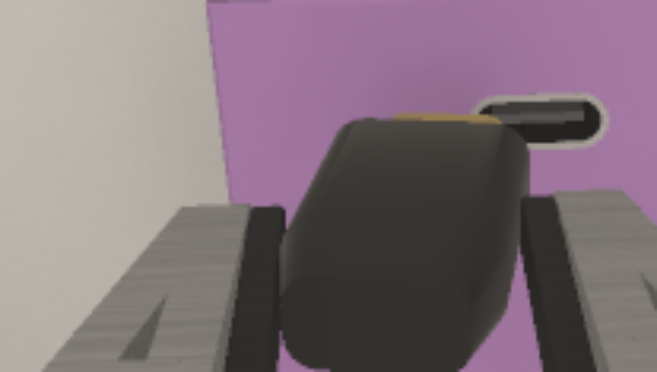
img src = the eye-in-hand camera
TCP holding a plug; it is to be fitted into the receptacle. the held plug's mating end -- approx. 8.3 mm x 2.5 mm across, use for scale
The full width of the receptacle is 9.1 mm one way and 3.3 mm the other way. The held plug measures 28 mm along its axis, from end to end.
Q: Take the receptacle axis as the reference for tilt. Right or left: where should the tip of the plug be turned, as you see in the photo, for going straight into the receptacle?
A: left
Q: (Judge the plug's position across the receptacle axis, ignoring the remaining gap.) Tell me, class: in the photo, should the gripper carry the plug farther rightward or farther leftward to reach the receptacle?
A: It should carry it farther rightward.
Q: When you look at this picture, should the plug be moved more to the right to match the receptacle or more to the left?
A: right
